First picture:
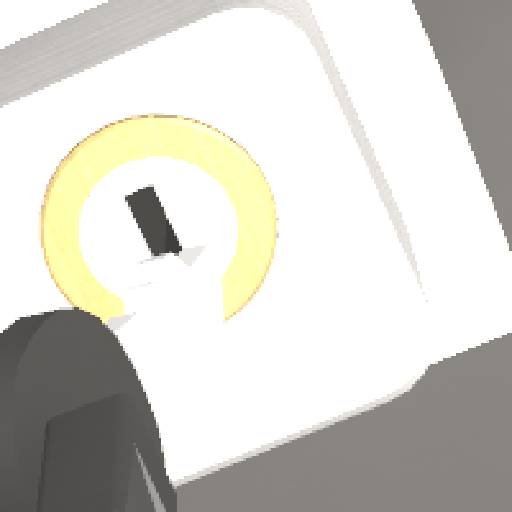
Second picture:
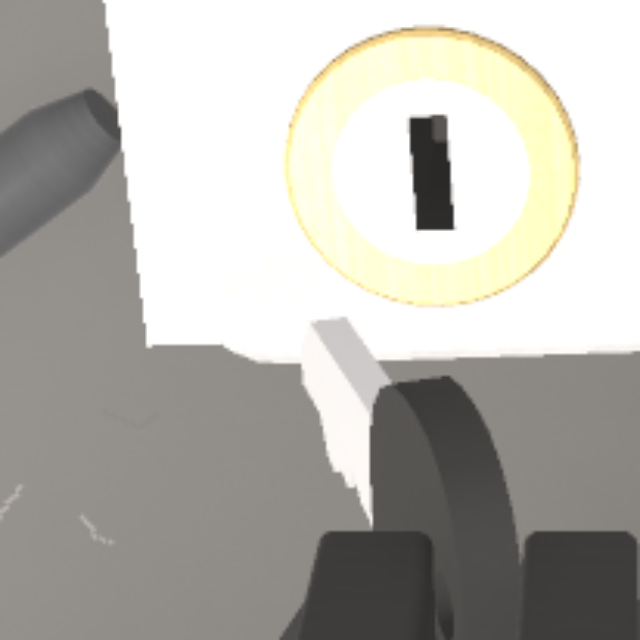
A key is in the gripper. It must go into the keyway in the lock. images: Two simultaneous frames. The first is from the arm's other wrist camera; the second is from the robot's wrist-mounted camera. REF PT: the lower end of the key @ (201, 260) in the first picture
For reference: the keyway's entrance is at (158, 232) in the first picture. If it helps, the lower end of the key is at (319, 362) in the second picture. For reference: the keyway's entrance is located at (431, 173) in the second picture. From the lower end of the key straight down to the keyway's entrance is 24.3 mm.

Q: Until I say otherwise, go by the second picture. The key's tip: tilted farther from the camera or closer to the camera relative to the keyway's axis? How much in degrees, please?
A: 6 degrees farther
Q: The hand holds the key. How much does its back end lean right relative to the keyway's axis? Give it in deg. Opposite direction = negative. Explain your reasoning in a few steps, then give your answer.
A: Tip at (319, 362)
30 mm back along its center line: (445, 558)
If it were straight, that would be at (264, 580)
The difference has a component of 171.9 px right
At about 17.54 px/mm, that's 171.9 / 17.54 = 9.8 mm
Its back end leans asin(9.8 / 30) = 19° that way, so its tip points left
=> 19
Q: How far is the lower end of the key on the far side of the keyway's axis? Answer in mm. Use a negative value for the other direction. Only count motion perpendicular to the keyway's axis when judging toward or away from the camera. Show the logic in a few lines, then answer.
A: The second picture: tip at (319, 362), keyway at (431, 173)
The first picture: tip at (201, 260), keyway at (158, 232)
Let g be the gap along the axis, d the offset away from the second picture's camera, and s the offset to the right in the second picture
s ≈ -4.7 mm
In the second picture it looks 13.9 mm out along the axis: 0.36 g + 0.93 d + 0.03 s = 13.9
In the first picture it looks 2.1 mm out along the axis: 0.34 g - 0.93 d + 0.17 s = 2.1
Solving: g = 24.2 mm, d = 5.7 mm
=> 5.7
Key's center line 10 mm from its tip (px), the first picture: (162, 320)
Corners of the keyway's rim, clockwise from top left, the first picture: (123, 196), (151, 184), (192, 268), (164, 280)
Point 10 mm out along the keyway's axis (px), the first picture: (156, 271)
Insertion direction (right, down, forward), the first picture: [0.01, -0.38, 0.93]
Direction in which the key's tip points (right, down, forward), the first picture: [0.32, -0.48, 0.81]
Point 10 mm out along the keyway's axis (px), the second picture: (422, 222)
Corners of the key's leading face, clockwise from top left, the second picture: (300, 347), (336, 342), (338, 378), (302, 383)
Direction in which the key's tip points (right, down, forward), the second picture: [-0.34, -0.39, 0.86]
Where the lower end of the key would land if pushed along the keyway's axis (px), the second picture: (353, 229)
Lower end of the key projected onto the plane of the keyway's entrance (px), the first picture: (200, 166)
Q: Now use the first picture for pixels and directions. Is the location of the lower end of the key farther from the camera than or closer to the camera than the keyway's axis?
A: Closer
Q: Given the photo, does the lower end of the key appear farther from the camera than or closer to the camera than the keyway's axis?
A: Closer
